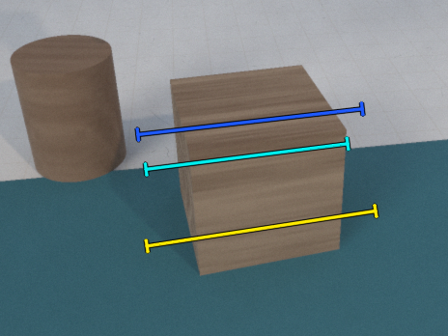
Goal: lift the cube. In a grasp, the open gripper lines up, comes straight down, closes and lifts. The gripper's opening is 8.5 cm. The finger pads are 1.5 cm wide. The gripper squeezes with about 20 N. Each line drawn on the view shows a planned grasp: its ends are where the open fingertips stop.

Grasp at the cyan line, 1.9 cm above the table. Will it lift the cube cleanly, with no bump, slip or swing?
Yes.
